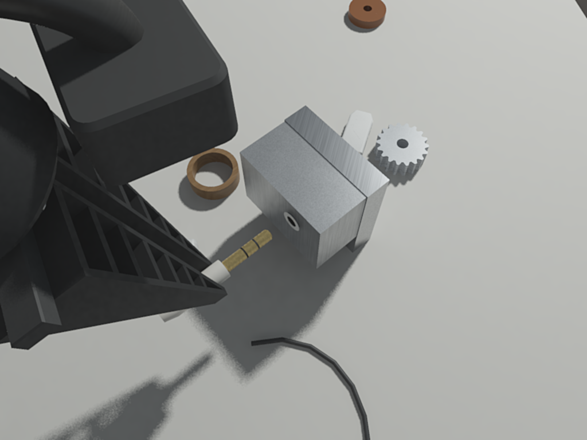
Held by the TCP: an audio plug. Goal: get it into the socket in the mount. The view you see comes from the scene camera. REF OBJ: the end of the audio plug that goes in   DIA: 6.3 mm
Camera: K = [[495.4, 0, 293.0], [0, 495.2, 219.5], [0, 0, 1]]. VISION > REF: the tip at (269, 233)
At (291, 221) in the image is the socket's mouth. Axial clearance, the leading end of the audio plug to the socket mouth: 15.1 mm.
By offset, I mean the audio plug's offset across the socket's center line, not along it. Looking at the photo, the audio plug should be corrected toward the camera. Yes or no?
No
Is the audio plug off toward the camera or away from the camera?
toward the camera
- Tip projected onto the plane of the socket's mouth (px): (291, 216)
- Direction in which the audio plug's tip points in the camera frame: [0.76, -0.58, 0.30]
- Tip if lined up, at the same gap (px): (270, 237)
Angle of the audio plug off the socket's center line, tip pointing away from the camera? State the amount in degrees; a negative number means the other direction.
0
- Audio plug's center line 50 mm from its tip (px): (191, 292)
